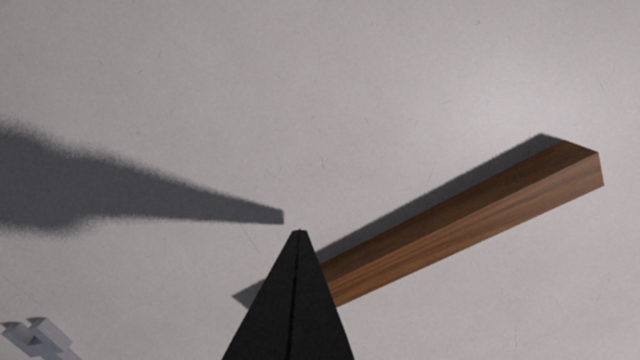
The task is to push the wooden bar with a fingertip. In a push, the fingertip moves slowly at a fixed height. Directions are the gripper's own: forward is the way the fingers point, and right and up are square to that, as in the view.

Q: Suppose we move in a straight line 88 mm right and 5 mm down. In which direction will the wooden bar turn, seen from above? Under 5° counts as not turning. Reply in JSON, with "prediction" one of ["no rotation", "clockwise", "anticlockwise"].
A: {"prediction": "clockwise"}

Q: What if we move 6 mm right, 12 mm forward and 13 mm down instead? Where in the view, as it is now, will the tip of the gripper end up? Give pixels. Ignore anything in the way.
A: (312, 239)

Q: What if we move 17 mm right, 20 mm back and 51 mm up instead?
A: (334, 167)

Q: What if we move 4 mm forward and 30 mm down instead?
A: (302, 270)

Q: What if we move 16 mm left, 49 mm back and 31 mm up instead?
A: (242, 256)
